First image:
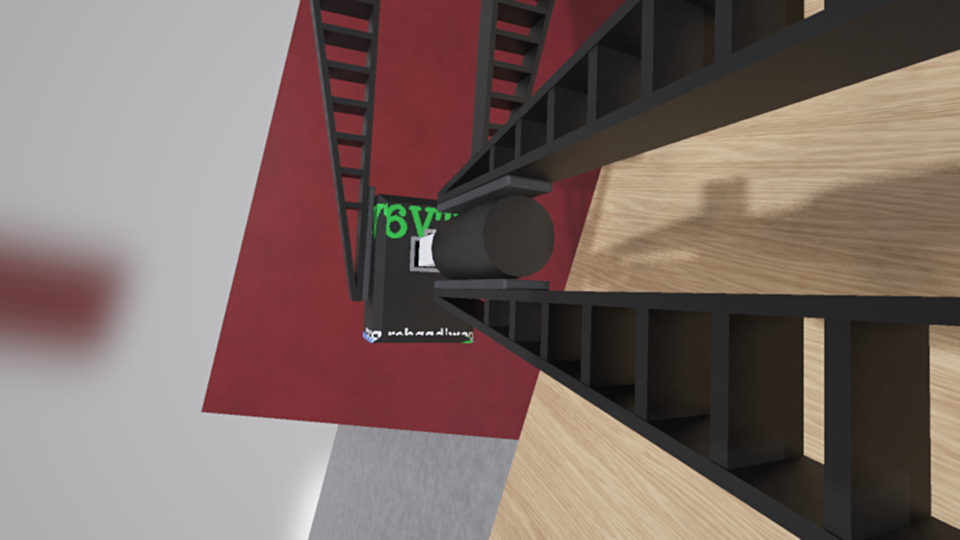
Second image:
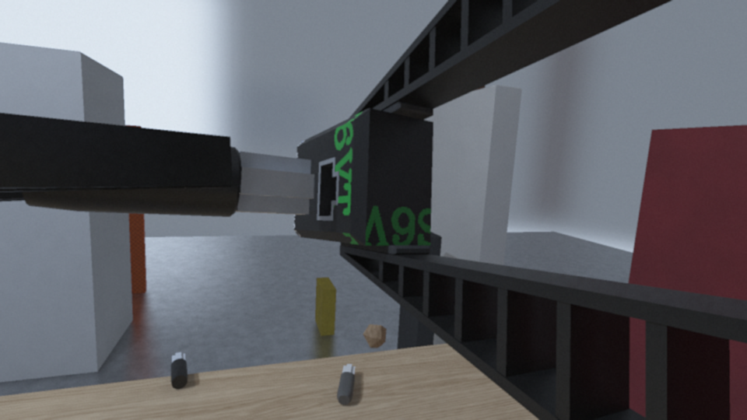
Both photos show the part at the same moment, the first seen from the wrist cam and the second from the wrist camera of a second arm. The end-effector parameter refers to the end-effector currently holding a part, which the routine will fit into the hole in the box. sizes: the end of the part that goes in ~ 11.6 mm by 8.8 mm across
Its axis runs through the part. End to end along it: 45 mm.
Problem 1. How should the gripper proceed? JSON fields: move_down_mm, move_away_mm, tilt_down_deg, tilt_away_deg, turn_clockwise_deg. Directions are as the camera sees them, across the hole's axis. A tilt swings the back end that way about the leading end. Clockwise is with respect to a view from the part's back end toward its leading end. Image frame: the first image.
{"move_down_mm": 0.0, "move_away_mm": 0.0, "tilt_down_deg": 0, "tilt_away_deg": 0, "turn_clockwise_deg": 0}

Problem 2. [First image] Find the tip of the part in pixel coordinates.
[442, 253]

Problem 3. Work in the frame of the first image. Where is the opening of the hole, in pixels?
[436, 255]

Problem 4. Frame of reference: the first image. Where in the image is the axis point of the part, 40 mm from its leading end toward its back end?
[506, 238]

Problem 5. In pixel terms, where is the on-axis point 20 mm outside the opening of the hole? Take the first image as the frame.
[461, 249]

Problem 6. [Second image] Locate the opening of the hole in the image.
[325, 189]

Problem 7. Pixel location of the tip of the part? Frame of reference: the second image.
[305, 188]

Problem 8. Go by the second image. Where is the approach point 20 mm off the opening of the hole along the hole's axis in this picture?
[233, 182]

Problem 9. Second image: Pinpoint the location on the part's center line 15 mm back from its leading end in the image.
[234, 182]

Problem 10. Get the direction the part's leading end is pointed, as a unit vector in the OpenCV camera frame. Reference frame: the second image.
[0.86, 0.05, 0.52]

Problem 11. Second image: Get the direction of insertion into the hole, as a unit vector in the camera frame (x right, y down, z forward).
[0.86, 0.05, 0.52]

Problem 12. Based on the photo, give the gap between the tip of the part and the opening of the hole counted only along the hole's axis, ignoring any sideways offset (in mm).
4.9 mm

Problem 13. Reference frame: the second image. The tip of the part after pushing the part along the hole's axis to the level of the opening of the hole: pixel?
[325, 189]

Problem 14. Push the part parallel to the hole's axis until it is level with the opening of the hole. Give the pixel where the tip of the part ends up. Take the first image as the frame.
[436, 255]
